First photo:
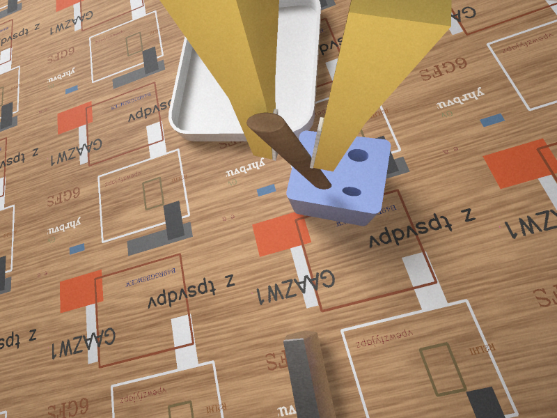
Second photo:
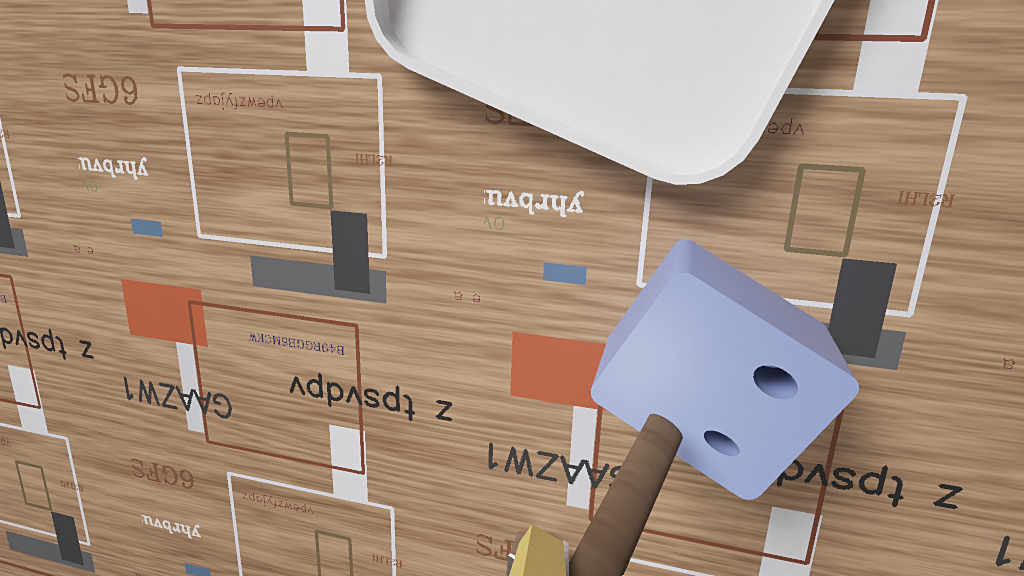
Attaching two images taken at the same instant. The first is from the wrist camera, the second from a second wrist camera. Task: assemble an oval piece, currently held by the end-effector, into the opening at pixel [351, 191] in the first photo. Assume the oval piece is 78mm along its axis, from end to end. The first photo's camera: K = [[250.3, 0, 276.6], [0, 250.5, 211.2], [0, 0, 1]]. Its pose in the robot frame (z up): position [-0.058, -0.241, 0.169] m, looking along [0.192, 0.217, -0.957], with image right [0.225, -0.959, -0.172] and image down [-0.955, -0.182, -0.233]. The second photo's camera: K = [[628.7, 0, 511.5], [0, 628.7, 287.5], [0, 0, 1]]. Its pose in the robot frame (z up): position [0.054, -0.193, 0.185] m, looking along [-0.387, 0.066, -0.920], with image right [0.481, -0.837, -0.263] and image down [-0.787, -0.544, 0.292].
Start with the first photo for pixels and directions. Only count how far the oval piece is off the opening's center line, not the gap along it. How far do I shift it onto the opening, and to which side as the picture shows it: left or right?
15.4 mm to the right

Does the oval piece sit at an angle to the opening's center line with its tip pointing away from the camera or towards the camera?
away

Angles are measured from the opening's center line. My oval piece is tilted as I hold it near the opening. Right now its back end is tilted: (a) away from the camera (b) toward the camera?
b

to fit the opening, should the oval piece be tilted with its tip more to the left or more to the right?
left

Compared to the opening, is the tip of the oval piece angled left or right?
Right.

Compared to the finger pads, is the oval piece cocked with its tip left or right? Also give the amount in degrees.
15 degrees right
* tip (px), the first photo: [322, 184]
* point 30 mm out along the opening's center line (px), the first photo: [359, 169]
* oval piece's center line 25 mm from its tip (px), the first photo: [312, 174]
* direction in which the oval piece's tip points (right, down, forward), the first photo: [0.34, 0.09, 0.94]
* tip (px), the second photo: [665, 426]
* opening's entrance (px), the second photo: [721, 443]
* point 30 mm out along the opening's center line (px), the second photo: [727, 517]
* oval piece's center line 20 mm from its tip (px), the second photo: [642, 474]
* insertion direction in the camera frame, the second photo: [0.26, -0.29, 0.92]
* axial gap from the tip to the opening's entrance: 7.0 mm
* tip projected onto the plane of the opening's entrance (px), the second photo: [666, 413]
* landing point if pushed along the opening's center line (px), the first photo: [322, 189]

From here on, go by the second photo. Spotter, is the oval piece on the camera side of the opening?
Yes

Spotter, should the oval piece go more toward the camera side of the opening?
No
